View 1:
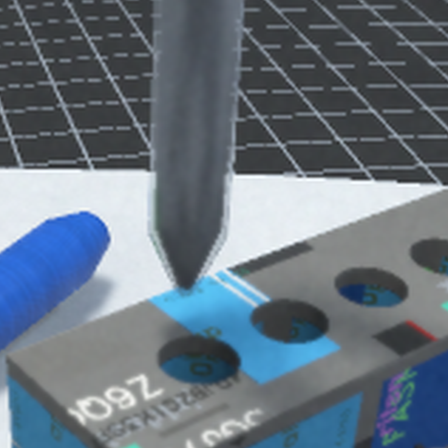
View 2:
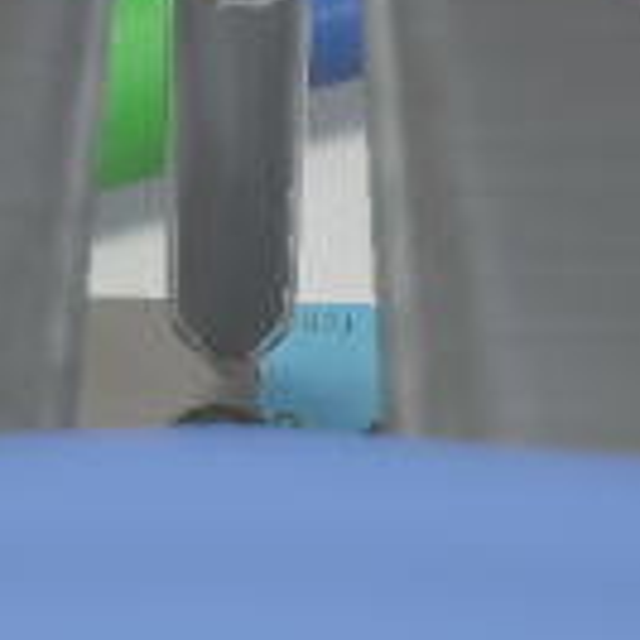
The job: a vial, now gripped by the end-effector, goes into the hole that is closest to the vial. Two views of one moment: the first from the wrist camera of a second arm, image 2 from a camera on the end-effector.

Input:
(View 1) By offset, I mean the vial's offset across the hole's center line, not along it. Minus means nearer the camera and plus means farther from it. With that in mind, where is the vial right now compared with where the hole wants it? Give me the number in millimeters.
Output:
+3.6 mm
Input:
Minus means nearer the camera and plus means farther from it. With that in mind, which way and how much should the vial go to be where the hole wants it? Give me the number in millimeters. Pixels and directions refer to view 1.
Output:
-3.6 mm
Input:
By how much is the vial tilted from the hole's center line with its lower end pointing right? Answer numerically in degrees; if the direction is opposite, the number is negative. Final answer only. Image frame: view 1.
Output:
0.0
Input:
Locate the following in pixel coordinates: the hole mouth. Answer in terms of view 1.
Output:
(198, 359)
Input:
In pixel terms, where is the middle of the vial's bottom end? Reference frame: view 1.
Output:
(184, 291)
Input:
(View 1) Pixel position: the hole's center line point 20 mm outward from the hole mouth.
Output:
(208, 208)
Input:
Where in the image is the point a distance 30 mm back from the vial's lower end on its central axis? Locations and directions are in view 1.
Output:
(197, 47)
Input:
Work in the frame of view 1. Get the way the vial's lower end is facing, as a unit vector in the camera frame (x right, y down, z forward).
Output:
[-0.03, 0.73, 0.68]
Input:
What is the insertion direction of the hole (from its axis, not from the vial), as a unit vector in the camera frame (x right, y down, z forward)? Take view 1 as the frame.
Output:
[-0.03, 0.73, 0.68]
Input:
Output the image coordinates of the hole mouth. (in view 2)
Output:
(217, 465)
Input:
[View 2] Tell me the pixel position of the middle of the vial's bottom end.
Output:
(230, 364)
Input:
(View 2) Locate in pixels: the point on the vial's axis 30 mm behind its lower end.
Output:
(235, 113)
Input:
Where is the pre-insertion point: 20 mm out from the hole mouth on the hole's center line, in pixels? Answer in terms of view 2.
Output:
(218, 315)
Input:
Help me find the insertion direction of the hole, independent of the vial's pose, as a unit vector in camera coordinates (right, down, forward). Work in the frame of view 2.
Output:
[-0.02, 0.70, 0.72]
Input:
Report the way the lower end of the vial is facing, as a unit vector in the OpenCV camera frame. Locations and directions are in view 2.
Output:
[-0.02, 0.70, 0.72]
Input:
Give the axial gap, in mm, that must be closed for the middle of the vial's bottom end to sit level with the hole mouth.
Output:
7.0 mm
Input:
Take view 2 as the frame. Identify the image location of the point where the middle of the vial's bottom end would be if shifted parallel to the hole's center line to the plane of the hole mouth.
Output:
(229, 414)
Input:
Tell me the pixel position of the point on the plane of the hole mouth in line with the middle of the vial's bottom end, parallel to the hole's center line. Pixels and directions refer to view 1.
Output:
(182, 340)
